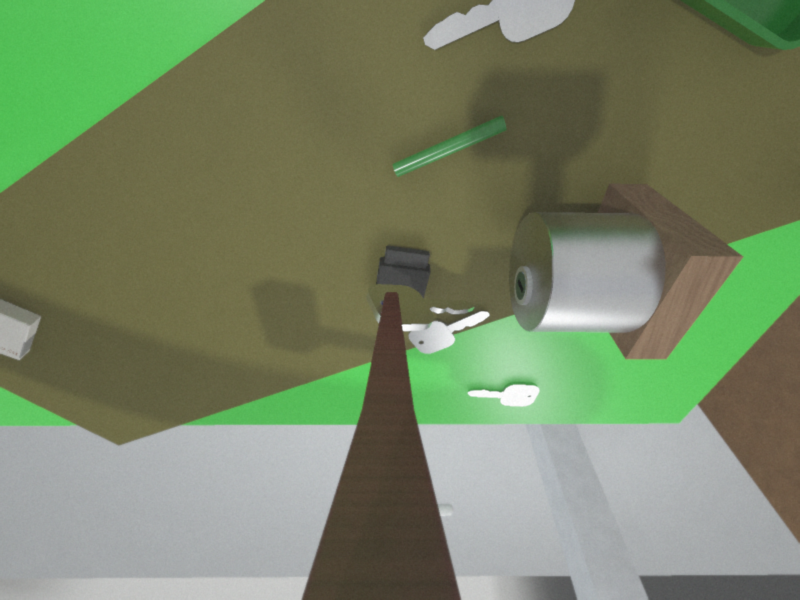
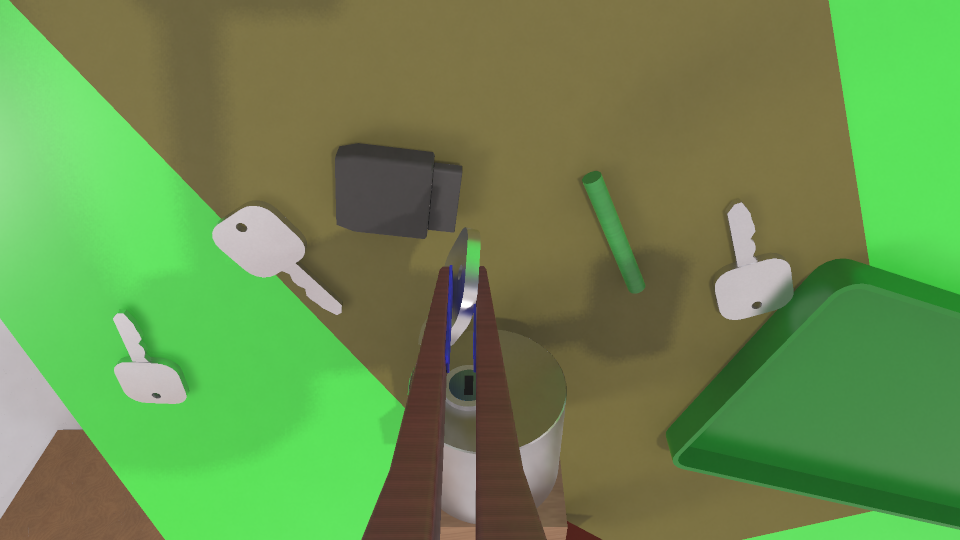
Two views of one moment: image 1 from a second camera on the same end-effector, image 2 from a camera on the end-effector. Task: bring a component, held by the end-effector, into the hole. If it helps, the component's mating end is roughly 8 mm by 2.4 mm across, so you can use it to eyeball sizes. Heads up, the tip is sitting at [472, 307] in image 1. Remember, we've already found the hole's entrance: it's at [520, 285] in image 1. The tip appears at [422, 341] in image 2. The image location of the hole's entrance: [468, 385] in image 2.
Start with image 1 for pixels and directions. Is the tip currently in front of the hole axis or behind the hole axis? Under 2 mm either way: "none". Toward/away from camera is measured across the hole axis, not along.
Behind

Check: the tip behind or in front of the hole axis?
Behind

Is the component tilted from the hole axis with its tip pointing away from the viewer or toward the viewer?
Away

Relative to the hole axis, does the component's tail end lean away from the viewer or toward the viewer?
Toward

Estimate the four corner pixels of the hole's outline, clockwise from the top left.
[518, 277], [523, 288], [522, 293], [517, 282]

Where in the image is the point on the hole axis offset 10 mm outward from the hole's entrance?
[500, 285]

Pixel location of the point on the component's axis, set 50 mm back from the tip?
[385, 306]

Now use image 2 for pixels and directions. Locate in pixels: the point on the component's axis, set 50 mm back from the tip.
[465, 275]

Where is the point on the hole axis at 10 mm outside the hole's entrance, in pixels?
[467, 365]

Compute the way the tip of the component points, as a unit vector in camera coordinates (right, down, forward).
[-0.30, 0.44, 0.84]

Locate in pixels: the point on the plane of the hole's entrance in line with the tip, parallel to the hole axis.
[426, 383]

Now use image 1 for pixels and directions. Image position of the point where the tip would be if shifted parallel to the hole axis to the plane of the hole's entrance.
[513, 307]

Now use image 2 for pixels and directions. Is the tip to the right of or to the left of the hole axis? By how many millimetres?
Left, 14.6 mm
